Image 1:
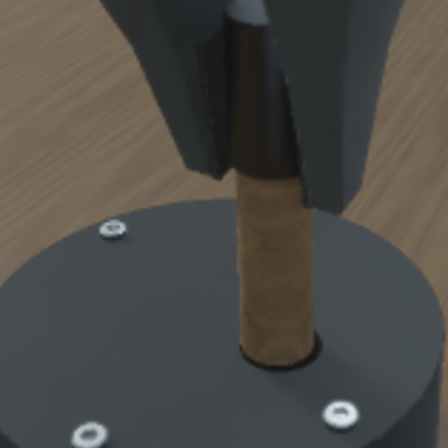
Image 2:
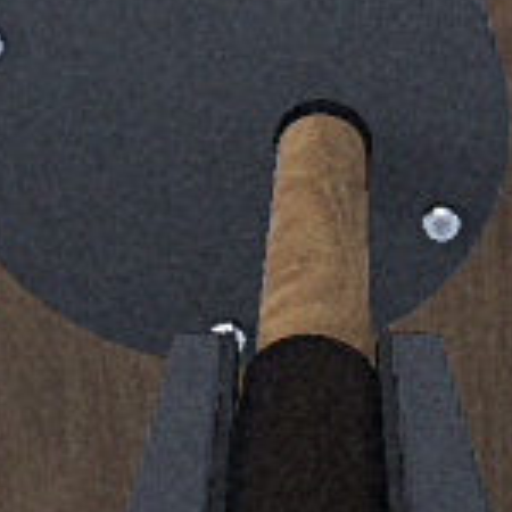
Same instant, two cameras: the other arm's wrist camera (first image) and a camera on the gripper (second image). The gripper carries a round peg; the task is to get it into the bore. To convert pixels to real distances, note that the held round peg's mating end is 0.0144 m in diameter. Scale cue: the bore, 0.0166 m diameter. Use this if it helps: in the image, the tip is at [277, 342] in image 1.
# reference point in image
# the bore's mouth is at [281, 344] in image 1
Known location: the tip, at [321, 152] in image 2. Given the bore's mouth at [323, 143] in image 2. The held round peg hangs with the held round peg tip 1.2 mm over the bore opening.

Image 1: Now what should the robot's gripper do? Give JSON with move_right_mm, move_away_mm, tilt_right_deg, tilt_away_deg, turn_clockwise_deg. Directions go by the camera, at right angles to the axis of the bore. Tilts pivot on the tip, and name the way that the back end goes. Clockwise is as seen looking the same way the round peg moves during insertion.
{"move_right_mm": 0.6, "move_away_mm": 0.6, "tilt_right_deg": 0, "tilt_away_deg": 0, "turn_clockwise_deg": 0}

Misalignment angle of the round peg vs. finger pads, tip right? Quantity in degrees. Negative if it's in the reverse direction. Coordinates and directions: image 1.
3
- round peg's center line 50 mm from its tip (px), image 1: [273, 114]
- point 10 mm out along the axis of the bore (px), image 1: [280, 303]
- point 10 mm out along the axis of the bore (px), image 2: [321, 186]
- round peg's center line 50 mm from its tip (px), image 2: [308, 466]
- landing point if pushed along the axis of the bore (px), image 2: [321, 147]
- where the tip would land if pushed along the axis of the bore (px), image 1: [277, 347]
